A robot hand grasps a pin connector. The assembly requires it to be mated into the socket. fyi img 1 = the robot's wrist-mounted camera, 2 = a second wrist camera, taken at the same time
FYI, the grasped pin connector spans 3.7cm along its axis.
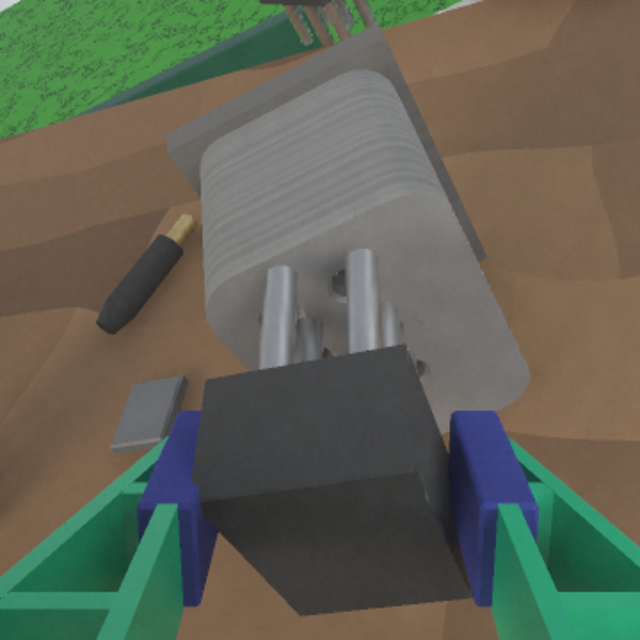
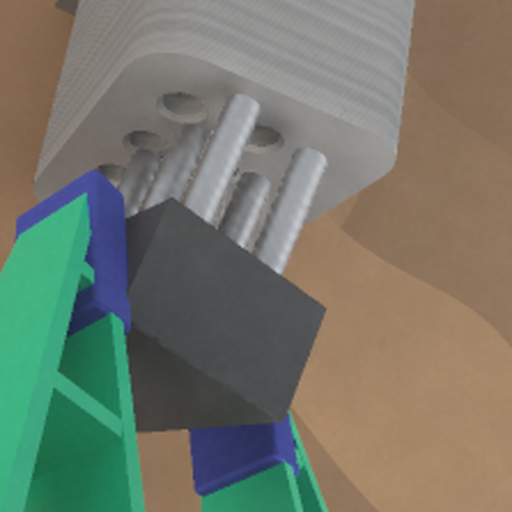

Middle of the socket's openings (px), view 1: [349, 348]
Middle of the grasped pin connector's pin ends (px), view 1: [345, 319]
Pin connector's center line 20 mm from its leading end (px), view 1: [346, 434]
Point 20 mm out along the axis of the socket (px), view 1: [372, 446]
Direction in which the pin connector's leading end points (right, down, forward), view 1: [0.00, -0.73, 0.68]
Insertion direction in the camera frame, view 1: [-0.16, -0.63, 0.76]
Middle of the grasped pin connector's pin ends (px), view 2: [224, 158]
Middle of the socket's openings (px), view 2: [182, 159]
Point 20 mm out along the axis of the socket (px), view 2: [158, 280]
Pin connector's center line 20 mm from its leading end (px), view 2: [172, 276]
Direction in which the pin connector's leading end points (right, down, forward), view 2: [0.39, -0.86, 0.33]
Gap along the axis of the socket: 3 mm
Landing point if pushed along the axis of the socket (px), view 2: [227, 141]
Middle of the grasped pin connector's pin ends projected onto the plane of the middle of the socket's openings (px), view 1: [342, 307]
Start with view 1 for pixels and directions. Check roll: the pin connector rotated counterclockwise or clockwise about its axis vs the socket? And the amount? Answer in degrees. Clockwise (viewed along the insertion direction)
Clockwise, 8°
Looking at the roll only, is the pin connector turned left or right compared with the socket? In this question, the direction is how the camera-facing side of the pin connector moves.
Right
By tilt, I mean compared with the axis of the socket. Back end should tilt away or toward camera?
toward
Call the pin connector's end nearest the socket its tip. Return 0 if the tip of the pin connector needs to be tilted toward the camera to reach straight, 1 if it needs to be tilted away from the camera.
1
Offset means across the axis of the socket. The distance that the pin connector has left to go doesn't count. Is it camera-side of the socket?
Yes.
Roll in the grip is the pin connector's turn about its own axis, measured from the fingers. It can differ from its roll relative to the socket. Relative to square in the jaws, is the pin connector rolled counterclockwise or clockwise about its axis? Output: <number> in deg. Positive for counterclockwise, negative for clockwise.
17
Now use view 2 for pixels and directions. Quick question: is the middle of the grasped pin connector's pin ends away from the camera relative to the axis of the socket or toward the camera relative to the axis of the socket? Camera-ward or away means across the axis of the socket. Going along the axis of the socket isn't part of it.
Toward
